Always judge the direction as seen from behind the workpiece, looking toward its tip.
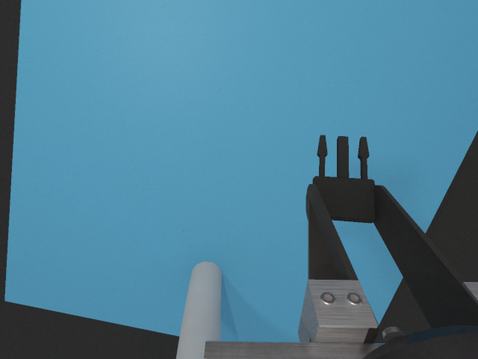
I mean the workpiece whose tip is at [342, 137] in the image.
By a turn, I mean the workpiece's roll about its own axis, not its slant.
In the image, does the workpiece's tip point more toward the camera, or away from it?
away

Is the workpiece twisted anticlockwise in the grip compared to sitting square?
yes
